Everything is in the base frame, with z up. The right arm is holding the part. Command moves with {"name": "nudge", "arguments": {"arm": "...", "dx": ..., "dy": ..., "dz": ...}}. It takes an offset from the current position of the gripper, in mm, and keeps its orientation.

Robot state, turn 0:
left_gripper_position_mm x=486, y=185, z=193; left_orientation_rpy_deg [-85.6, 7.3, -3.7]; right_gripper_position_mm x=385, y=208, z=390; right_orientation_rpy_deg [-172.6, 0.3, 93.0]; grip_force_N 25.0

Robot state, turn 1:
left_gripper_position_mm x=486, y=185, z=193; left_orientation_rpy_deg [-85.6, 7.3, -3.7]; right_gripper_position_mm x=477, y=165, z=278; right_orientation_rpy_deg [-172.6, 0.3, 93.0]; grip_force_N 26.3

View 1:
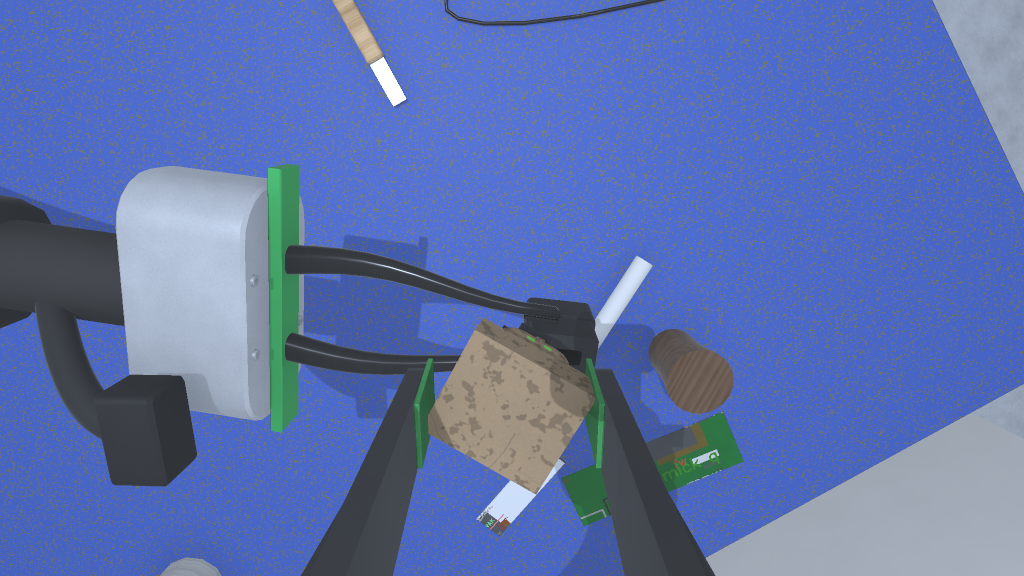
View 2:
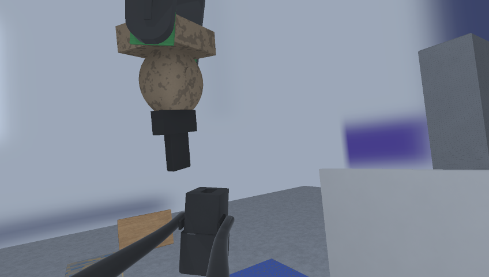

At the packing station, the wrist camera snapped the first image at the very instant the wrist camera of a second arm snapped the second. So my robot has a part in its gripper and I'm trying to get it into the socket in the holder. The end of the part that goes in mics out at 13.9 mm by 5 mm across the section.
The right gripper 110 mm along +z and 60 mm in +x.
{"name": "nudge", "arguments": {"arm": "right", "dx": 60, "dy": 0, "dz": 110}}

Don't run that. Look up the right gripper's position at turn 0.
x=385, y=208, z=390
